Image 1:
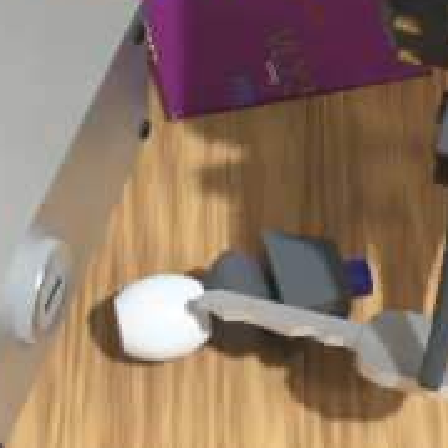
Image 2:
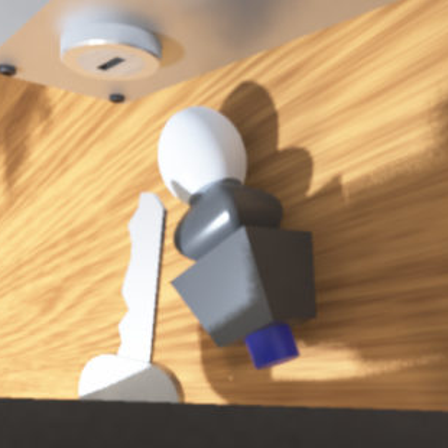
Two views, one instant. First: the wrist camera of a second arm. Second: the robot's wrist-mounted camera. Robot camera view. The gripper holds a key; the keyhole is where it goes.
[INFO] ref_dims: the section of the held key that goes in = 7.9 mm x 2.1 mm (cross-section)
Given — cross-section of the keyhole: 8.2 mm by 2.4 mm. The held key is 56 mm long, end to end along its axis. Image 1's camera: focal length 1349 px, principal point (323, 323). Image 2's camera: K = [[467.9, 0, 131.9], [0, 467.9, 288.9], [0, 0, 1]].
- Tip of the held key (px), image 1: (198, 299)
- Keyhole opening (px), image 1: (52, 293)
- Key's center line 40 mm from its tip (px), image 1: (395, 347)
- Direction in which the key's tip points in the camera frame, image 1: [-0.96, -0.23, 0.12]
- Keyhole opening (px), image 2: (110, 63)
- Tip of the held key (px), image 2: (149, 193)
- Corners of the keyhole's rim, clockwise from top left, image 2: (95, 67), (116, 56), (127, 59), (105, 70)
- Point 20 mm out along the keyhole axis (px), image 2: (106, 163)
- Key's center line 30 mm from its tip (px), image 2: (135, 343)
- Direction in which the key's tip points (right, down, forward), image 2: [0.09, -0.99, -0.07]
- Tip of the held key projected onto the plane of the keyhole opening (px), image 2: (156, 54)
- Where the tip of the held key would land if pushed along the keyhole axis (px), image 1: (73, 265)
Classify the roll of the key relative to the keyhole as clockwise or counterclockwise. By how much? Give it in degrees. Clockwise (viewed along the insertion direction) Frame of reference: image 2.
Clockwise, 25°
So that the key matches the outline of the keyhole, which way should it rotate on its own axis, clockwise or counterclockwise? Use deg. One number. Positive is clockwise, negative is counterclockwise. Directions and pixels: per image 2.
-25
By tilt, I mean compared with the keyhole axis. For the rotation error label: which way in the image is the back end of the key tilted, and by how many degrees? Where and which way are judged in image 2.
Left, 2°
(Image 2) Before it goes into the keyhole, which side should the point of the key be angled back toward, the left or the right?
It should be angled back toward the left.
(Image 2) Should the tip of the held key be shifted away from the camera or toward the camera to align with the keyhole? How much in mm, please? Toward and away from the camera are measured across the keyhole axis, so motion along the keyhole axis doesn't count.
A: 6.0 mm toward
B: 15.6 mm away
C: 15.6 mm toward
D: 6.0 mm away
D
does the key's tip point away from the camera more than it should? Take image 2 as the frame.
yes
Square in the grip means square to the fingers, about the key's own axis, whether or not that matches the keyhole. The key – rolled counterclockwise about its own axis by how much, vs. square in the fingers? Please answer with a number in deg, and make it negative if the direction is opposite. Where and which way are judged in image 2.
30
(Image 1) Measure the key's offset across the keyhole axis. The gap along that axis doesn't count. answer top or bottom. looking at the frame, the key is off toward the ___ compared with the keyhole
top
